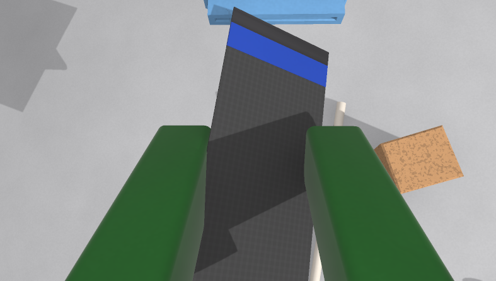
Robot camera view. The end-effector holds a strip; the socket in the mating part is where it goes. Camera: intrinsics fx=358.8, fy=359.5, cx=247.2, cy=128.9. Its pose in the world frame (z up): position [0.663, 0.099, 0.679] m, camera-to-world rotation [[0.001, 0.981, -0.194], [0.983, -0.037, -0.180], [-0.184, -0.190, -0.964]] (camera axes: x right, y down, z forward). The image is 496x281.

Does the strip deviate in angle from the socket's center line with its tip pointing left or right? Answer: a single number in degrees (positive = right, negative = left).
+8
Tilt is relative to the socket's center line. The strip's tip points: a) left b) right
b
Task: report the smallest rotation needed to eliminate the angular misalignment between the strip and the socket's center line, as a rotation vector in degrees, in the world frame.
[0, 5, 7]
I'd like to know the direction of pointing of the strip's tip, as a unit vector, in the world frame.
[-0.98, 0.13, -0.14]
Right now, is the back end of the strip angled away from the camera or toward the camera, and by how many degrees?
Toward the camera, 4 degrees
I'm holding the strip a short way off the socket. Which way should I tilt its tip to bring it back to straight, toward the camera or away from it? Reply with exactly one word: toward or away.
toward
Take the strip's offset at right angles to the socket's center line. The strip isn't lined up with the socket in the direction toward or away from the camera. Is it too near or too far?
Too far
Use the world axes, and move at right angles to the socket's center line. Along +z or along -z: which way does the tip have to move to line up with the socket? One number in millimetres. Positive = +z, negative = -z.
+2.0
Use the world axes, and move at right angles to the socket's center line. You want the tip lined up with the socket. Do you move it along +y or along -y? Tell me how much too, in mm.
-y, 2.0 mm
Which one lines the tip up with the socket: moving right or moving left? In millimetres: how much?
Left, 2.1 mm
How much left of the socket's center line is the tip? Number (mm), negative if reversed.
-2.1
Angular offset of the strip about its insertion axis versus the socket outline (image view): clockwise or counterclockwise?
clockwise
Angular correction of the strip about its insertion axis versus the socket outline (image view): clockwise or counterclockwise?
counterclockwise
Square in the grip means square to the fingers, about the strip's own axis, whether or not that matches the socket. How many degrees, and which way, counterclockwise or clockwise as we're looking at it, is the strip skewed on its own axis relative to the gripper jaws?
31 degrees clockwise
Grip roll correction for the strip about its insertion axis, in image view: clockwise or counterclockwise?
counterclockwise
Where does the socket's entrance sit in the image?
[275, 19]
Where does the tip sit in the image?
[284, 31]
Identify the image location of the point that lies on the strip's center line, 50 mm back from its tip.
[255, 244]
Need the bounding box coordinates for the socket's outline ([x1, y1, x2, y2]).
[216, 17, 334, 21]
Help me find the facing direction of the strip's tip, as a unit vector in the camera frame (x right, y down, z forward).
[0.15, -0.94, 0.30]
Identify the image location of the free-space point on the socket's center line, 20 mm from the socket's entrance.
[276, 98]
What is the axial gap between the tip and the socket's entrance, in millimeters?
2.3 mm
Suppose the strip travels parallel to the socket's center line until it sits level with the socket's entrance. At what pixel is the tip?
[284, 23]
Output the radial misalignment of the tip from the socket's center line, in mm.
2.8 mm
